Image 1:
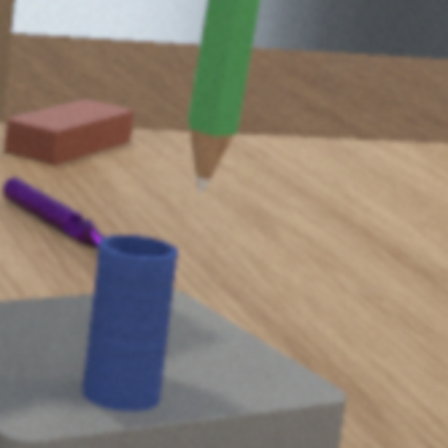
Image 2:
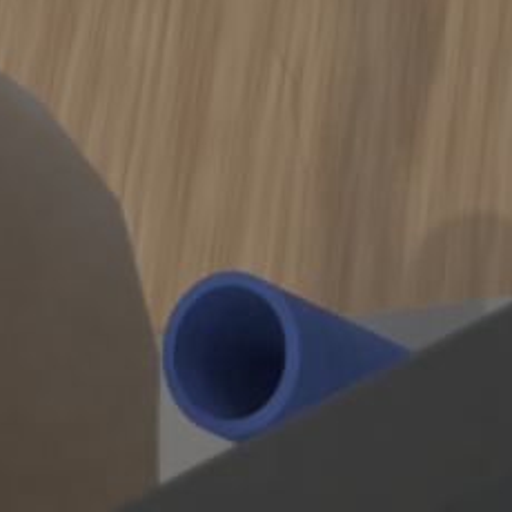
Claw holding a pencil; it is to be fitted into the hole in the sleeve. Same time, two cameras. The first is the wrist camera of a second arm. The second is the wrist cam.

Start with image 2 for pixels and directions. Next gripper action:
Swing the pencil's rear end 8 degrees down in the image, pivoting on its leading end. Shift the pencil 5.5 mm down in the image and 8.7 mm toward the camera. Then slide it straight in.
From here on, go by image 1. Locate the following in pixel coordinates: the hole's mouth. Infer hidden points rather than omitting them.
[138, 246]
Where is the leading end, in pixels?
[201, 192]
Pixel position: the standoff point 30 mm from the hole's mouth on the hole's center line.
[159, 74]
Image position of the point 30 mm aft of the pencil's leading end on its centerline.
[230, 20]
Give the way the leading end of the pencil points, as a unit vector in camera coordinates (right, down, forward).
[-0.14, 0.96, 0.26]
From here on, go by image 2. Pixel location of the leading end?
[77, 210]
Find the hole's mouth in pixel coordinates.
[228, 351]
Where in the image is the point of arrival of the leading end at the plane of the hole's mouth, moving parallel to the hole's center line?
[172, 255]
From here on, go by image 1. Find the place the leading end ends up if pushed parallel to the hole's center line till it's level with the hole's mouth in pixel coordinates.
[192, 261]
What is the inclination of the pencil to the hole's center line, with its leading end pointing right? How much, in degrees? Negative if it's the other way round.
-2
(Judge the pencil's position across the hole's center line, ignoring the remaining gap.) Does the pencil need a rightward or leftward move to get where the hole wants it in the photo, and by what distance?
Leftward, 9.3 mm
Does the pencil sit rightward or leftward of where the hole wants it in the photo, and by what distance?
Rightward, 9.3 mm
